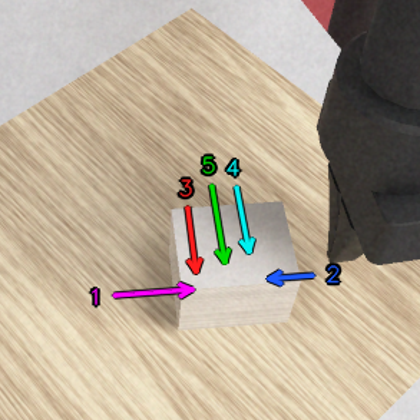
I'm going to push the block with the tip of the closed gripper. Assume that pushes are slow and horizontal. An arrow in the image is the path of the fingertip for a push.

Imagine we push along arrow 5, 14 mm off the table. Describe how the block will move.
It slides along with almost no turn.
